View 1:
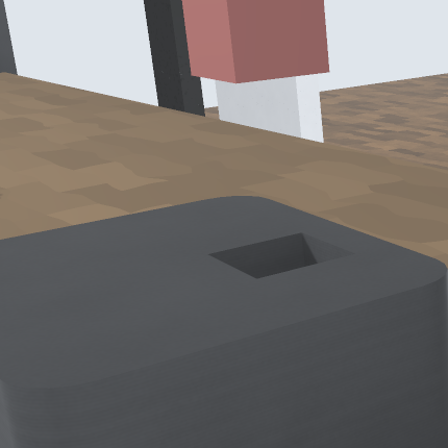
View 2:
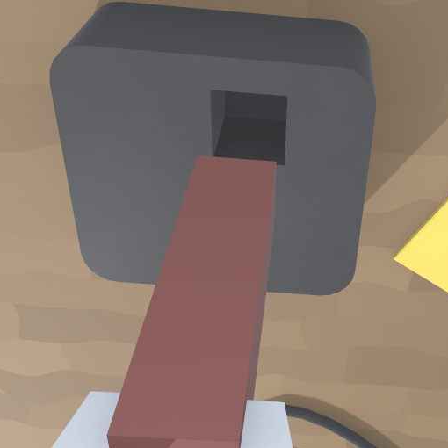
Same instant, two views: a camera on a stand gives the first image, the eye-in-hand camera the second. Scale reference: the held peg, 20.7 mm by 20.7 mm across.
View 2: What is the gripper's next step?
It's lined up and straight, so push it straight in.
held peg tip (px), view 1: (259, 73)
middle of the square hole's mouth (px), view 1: (280, 254)
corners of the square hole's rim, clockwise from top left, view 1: (207, 254), (301, 232), (355, 253), (256, 278)
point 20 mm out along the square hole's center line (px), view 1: (271, 164)
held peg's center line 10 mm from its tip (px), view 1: (254, 23)
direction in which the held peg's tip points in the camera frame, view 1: [0.04, 0.94, 0.33]
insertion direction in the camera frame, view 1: [0.04, 0.94, 0.33]
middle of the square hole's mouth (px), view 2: (248, 129)
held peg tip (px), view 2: (237, 193)
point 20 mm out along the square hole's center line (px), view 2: (242, 158)
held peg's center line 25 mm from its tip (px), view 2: (226, 244)
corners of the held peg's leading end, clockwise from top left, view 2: (197, 155), (276, 161), (273, 227), (200, 222)
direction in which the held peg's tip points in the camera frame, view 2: [0.00, -0.64, 0.77]
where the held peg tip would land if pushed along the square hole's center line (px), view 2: (250, 131)
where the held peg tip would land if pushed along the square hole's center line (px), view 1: (279, 255)
